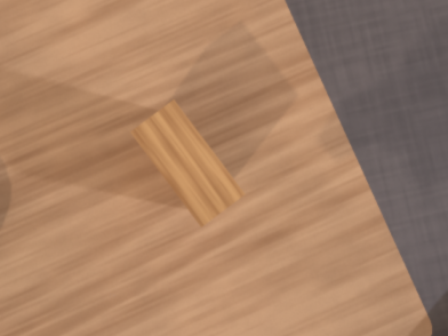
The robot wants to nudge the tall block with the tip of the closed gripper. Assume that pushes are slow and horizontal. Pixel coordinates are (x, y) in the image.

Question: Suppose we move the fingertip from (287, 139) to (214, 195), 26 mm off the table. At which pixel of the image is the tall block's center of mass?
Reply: (186, 162)

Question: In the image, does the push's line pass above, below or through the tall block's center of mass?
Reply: Below it

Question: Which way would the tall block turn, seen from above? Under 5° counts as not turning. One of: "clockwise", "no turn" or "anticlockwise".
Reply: clockwise
